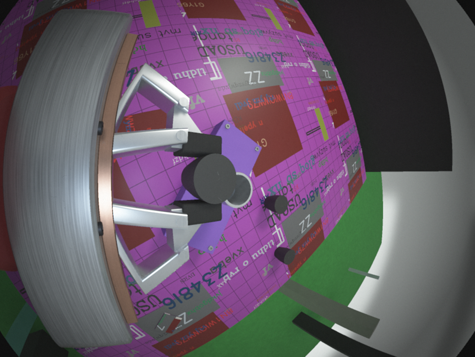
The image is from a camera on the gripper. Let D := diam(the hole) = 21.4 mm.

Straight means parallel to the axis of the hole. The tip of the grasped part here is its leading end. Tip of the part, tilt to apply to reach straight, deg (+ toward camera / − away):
-8°
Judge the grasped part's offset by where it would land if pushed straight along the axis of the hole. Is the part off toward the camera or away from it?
toward
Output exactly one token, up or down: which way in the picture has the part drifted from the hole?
up
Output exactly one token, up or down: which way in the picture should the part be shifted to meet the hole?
down
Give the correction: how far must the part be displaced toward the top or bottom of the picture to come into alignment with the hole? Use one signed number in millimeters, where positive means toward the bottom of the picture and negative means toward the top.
+5 mm
